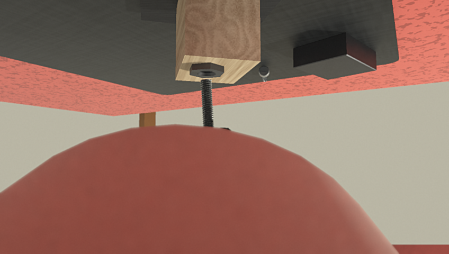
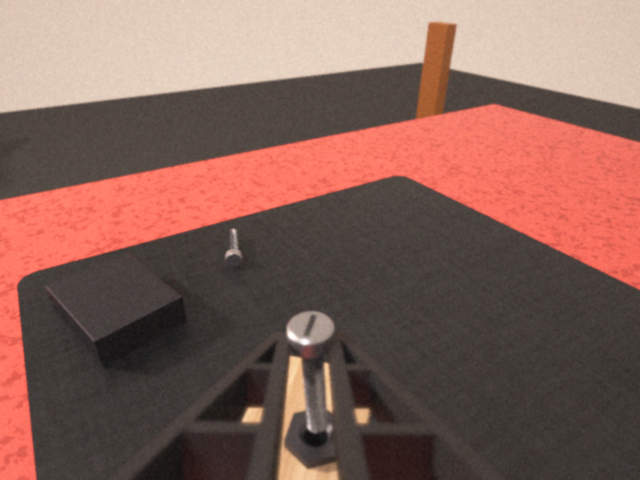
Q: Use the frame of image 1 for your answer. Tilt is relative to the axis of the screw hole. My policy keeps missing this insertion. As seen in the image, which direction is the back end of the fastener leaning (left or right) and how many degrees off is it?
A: Right, 3 degrees
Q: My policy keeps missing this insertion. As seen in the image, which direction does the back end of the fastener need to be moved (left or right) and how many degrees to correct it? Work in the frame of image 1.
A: Left, 3 degrees
